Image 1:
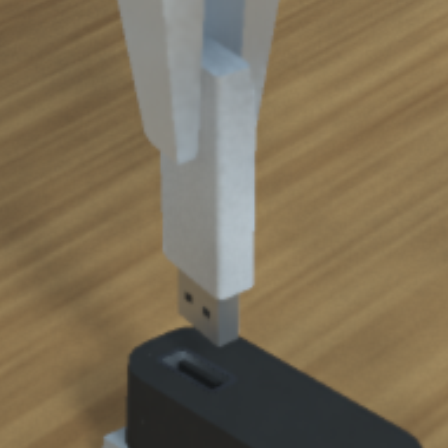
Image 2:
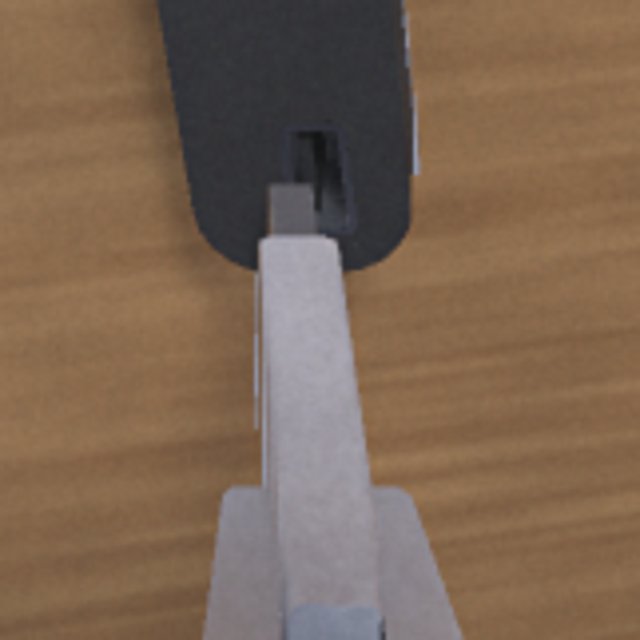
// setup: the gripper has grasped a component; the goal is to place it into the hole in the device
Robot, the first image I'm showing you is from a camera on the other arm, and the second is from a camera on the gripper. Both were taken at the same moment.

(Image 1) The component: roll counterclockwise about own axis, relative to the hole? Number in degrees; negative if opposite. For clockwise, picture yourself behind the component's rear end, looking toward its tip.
-8
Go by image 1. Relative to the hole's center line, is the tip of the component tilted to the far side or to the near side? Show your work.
If it were straight, the component would be seen about 59° from end-on
It's seen about 51° from end-on
Its rear end leans 59 - 51 = 8° to the near side, so its tip points to the far side
=> Far side
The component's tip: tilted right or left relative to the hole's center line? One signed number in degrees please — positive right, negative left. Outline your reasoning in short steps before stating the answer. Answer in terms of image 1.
Tip at [208, 326]
50 mm back along its center line: [206, 74]
If it were straight, that would be at [226, 57]
The difference has a component of 19.0 px left
At about 6.48 px/mm, that's 19.0 / 6.48 = 2.9 mm
Its rear end leans asin(2.9 / 50) = 3° that way, so its tip points right
=> 3
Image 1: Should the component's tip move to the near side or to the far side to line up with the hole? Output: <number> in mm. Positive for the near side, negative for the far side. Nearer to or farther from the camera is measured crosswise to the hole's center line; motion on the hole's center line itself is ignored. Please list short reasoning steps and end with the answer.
Image 1: tip at [208, 326], hole at [196, 369]
Image 2: tip at [287, 232], hole at [318, 180]
Let g be the gap along the axis, d the offset away from image 1's camera, and s the offset to the right in image 1
s ≈ 1.5 mm
In image 1 it looks 7.7 mm out along the axis: 0.84 g + 0.54 d = 7.7
In image 2 it looks -2.6 mm across the axis (right is positive): -0.59 d - 0.81 s = -2.6
Solving: g = 7.7 mm, d = 2.3 mm
=> 2.3
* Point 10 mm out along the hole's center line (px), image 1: [199, 321]
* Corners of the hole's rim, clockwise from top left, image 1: [160, 359], [182, 349], [232, 379], [211, 390]
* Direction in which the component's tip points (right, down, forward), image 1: [-0.11, 0.78, 0.62]
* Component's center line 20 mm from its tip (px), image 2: [300, 365]
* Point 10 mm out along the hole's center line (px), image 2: [312, 242]
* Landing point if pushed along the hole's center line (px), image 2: [292, 185]
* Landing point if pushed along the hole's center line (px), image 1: [205, 363]
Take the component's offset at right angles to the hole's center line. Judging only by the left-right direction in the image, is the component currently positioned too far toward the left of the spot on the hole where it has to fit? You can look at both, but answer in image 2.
Yes
